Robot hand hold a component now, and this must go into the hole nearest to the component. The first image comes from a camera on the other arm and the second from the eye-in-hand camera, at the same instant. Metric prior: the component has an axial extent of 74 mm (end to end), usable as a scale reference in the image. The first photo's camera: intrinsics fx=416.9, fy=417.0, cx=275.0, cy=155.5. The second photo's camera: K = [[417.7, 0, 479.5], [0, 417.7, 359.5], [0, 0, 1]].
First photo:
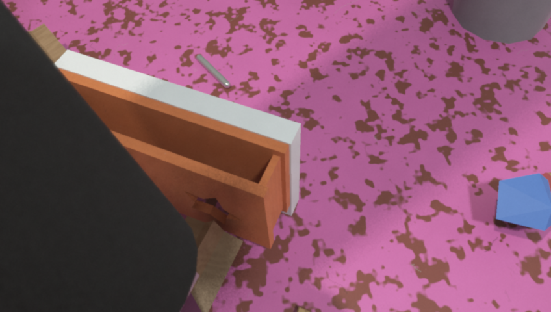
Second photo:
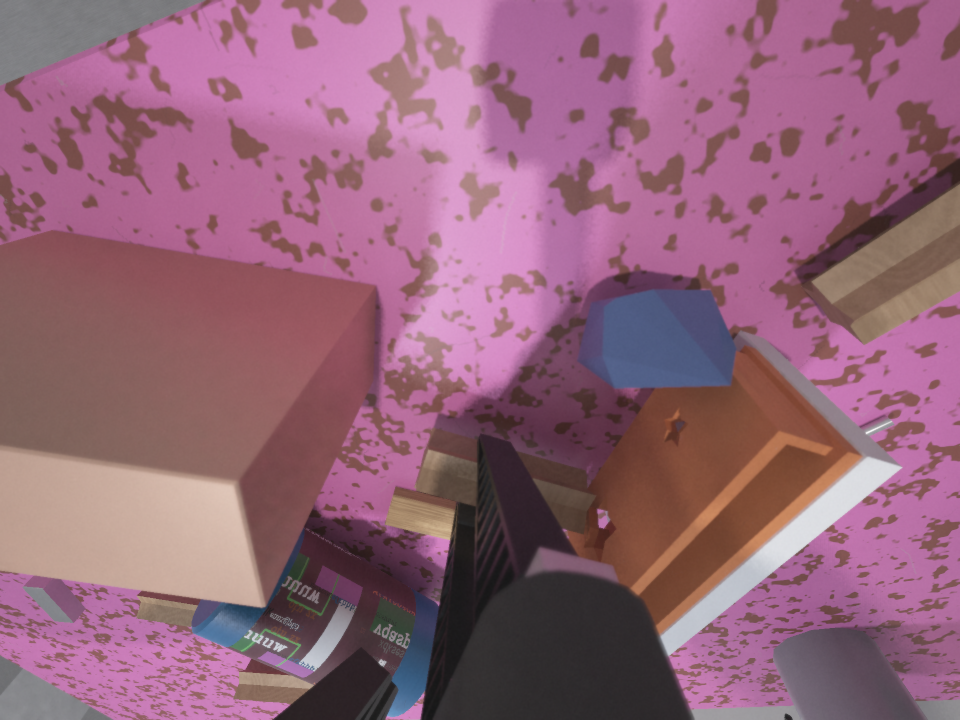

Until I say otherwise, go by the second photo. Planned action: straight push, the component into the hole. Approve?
Not yet. Turn the component 11 degrees clockwise, as seen from its rear end. Shift the component 7.9 mm toward the bottom of the picture and 10.5 mm nearer to the camera. Then slide it straight in.
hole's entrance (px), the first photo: (211, 208)
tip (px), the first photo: (215, 231)
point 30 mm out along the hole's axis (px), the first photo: (177, 270)
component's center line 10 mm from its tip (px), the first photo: (205, 251)
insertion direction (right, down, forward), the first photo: [0.39, -0.79, 0.48]
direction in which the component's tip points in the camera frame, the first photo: [0.40, -0.79, 0.47]
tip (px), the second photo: (580, 503)
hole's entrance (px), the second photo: (598, 527)
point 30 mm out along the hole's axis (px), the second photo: (532, 510)
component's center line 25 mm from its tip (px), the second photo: (528, 489)
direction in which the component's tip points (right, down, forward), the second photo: [0.95, 0.29, 0.12]
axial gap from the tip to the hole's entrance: 5.2 mm
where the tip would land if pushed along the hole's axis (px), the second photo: (591, 506)
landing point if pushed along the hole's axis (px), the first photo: (220, 222)
